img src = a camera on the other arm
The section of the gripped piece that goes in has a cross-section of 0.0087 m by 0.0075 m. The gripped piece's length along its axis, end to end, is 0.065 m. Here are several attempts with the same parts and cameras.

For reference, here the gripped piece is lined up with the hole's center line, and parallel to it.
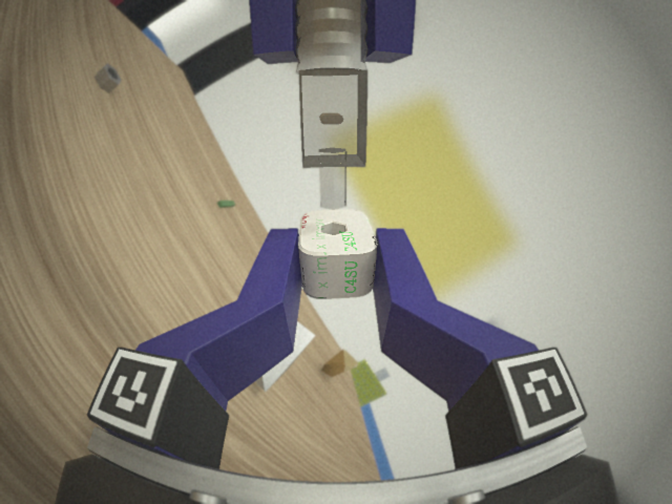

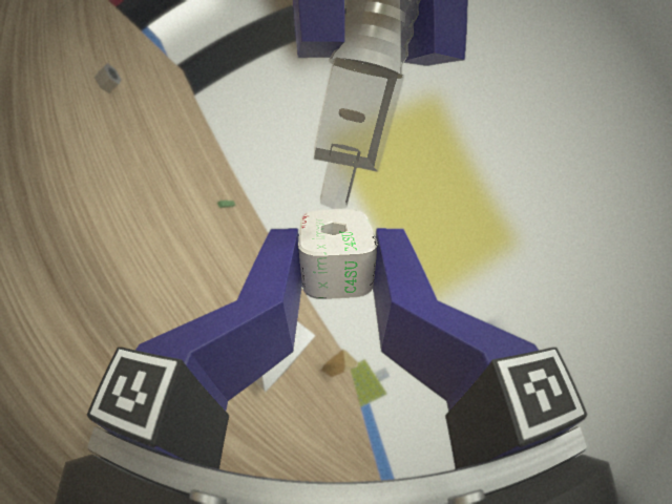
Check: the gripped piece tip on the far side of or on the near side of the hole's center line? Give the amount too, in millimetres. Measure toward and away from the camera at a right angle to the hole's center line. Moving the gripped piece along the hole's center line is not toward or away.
Near side, 3.2 mm

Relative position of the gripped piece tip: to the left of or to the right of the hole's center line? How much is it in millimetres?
0.0 mm
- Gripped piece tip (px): (332, 203)
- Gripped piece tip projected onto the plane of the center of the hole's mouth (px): (333, 232)
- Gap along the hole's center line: 9.5 mm

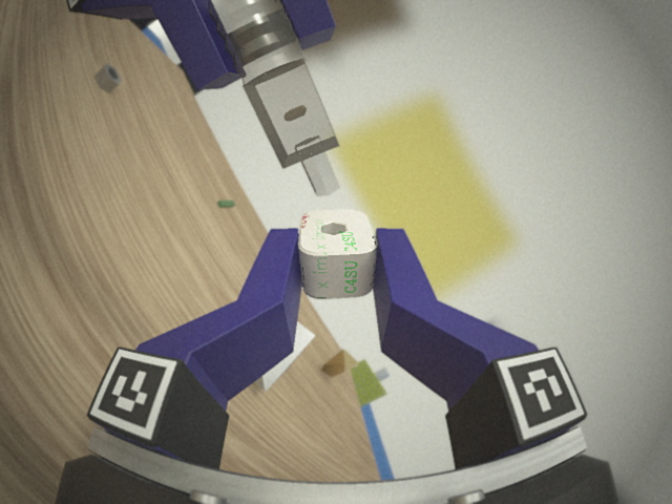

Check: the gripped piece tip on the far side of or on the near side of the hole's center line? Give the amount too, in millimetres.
Far side, 3.7 mm

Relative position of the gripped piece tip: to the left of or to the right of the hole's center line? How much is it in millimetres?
Left, 1.4 mm
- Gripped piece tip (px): (328, 190)
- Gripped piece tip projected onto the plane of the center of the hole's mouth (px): (328, 222)
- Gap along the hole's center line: 11.1 mm

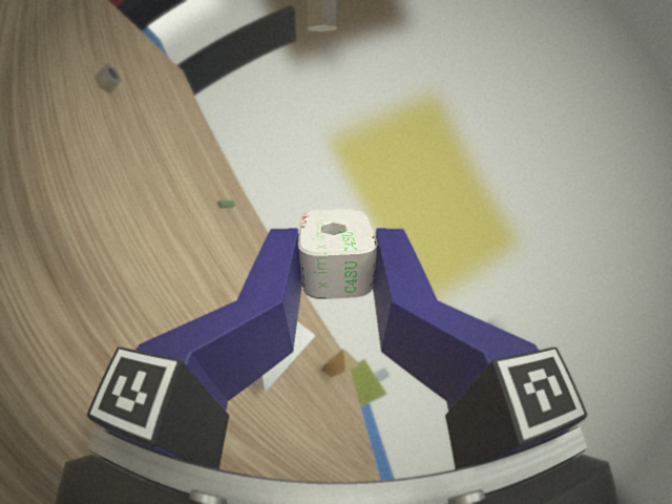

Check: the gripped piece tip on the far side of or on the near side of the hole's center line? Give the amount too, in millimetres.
Far side, 0.5 mm

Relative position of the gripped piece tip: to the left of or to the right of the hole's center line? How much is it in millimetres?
Left, 2.3 mm
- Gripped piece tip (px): (322, 28)
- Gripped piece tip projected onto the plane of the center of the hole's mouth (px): (325, 227)
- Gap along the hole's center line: 58.8 mm

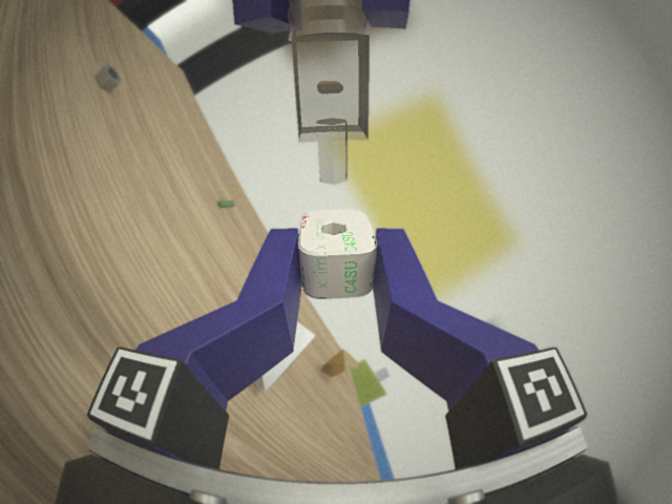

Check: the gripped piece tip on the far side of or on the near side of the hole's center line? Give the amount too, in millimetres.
Near side, 1.8 mm

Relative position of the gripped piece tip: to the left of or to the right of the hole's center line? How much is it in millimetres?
Right, 0.2 mm
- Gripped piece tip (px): (333, 178)
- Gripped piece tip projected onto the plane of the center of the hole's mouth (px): (333, 230)
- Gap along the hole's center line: 16.4 mm

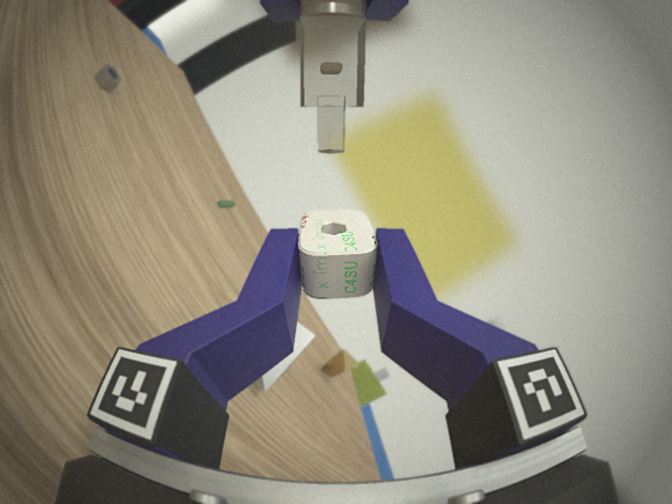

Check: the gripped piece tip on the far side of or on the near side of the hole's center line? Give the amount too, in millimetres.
Far side, 4.6 mm

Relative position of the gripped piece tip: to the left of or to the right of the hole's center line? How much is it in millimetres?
Left, 0.4 mm
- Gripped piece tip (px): (330, 151)
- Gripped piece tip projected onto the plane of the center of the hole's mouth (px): (331, 221)
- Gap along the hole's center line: 23.0 mm
